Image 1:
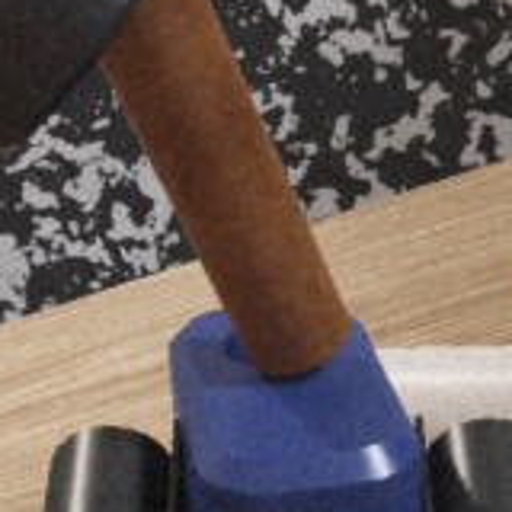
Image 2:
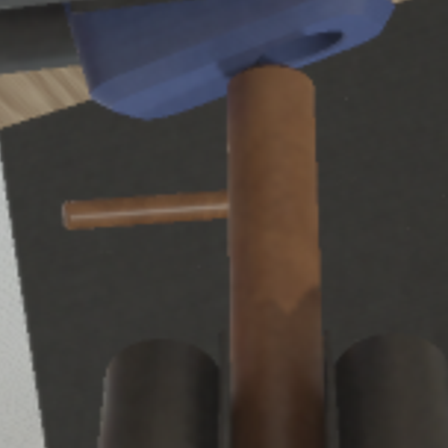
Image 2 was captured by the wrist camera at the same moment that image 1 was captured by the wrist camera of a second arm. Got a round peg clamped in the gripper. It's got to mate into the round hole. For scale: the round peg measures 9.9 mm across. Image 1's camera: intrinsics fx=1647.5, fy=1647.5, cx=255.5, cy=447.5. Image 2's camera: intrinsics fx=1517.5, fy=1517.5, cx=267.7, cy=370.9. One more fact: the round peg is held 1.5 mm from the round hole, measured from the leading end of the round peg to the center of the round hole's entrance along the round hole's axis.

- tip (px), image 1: (303, 346)
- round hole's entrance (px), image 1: (279, 340)
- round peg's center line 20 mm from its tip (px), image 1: (219, 170)
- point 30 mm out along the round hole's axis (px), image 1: (258, 24)
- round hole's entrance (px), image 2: (301, 49)
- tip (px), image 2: (269, 79)
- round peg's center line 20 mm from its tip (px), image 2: (273, 240)
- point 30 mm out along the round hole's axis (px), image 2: (375, 304)
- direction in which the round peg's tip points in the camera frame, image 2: [-0.02, -0.95, 0.31]
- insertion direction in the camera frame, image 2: [-0.28, -0.96, 0.05]
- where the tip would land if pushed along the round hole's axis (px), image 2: (266, 67)
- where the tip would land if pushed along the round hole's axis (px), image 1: (304, 361)

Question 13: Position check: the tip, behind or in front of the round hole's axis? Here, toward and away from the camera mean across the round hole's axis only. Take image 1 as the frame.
in front

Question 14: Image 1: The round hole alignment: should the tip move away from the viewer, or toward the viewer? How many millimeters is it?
away, 4.7 mm

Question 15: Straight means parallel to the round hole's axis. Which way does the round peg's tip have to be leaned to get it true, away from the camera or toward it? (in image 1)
Toward

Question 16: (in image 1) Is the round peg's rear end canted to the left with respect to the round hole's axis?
yes

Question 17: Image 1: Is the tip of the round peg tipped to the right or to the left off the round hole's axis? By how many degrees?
right, 18°

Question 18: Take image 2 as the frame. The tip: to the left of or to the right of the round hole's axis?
left

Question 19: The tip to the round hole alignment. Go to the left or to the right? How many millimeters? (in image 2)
right, 4.3 mm
